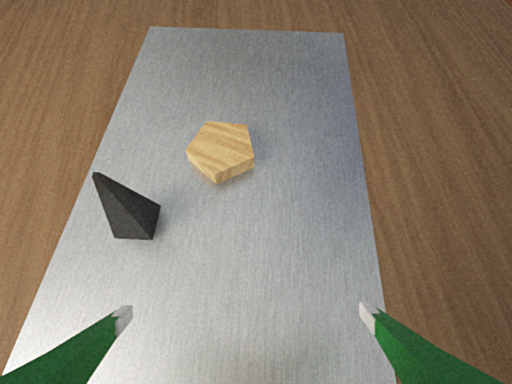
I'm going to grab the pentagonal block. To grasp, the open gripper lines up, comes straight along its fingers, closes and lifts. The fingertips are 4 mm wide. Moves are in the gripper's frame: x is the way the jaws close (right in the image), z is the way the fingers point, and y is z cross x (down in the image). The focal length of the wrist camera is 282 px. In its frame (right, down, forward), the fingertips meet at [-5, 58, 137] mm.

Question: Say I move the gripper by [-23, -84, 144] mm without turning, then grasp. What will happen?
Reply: It's held firmly, and lifts cleanly.

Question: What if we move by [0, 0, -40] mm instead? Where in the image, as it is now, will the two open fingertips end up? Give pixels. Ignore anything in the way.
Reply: [83, 372] and [402, 368]

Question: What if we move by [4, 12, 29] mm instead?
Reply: [161, 304] and [346, 302]
